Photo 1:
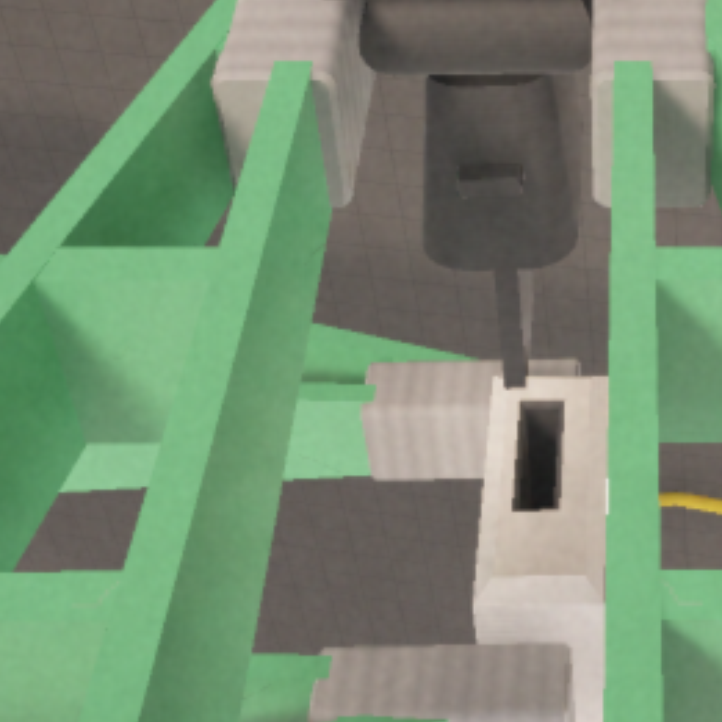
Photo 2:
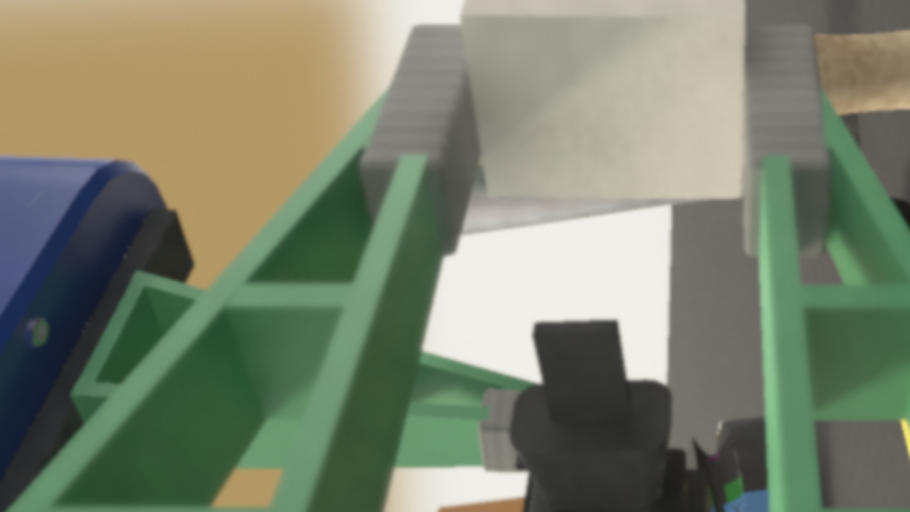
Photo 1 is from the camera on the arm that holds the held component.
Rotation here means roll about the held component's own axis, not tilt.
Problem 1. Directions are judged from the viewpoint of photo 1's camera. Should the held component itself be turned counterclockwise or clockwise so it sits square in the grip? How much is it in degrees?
0°
